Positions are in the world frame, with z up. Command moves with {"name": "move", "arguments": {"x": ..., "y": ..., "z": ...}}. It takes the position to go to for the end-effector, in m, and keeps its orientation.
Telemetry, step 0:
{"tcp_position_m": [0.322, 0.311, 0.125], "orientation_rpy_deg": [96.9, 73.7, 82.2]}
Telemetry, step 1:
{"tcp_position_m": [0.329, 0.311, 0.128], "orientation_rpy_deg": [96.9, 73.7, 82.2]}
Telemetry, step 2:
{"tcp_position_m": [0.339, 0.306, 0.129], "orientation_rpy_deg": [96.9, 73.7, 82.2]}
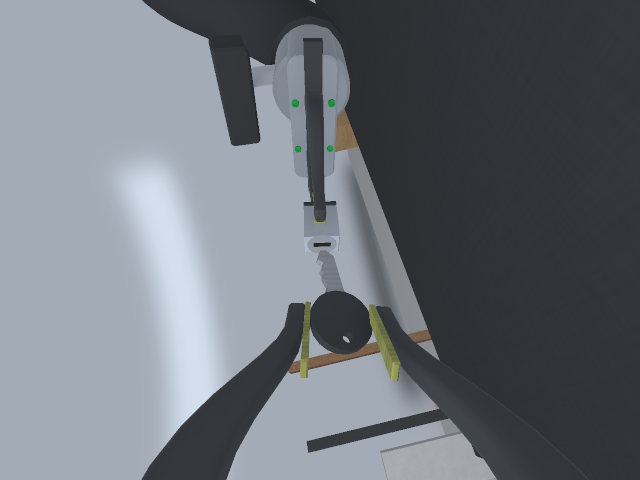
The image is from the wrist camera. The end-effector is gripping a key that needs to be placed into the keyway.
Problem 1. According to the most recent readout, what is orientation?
[96.9, 73.7, 82.2]
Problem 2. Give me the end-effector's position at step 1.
[0.329, 0.311, 0.128]
